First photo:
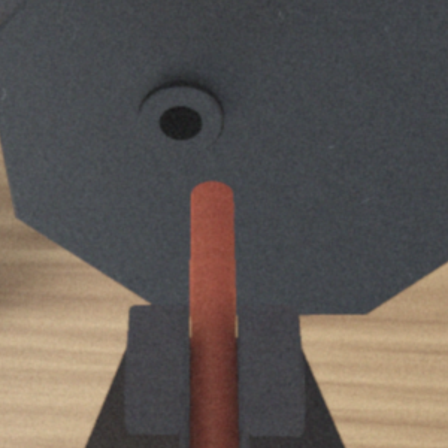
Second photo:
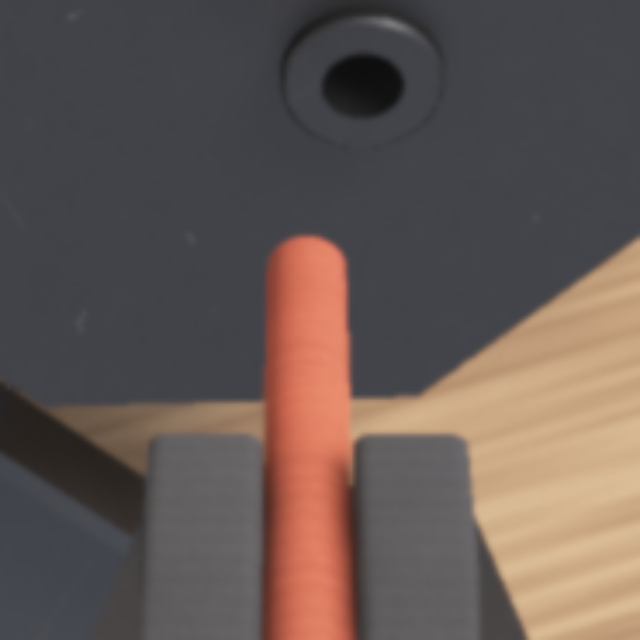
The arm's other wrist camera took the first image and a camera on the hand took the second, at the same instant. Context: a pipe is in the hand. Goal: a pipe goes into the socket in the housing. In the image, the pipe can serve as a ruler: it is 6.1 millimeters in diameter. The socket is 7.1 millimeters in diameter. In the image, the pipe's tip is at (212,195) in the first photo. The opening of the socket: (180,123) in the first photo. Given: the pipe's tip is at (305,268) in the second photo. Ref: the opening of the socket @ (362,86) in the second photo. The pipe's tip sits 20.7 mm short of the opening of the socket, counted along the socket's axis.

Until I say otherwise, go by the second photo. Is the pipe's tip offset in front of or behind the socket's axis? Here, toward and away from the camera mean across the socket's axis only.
behind
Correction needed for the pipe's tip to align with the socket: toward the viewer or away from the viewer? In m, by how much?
0.0023 m toward
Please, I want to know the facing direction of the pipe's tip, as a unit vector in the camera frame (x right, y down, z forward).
[0.08, -0.56, 0.83]
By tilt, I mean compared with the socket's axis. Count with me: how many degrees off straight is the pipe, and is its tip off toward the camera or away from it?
6 degrees, away from the camera.
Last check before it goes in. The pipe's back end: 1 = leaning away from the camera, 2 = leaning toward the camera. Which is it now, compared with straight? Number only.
2
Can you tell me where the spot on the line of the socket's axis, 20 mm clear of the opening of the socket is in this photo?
(372,238)
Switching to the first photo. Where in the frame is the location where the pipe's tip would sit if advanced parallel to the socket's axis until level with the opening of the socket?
(212,111)
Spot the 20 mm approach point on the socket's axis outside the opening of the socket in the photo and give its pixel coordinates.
(177,205)
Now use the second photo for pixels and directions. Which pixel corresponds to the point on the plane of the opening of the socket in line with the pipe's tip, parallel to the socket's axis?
(302,110)
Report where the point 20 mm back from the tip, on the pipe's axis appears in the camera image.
(307,431)
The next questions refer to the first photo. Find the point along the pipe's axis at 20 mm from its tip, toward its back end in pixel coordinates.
(213,304)
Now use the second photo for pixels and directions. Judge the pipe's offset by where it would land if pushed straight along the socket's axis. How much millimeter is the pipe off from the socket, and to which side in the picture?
5.3 mm to the left
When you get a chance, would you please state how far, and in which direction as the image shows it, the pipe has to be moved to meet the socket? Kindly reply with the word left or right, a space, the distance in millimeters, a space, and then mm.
right 5.3 mm
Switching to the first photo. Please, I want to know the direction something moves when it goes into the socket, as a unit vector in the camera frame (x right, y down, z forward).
[0.08, -0.65, 0.76]
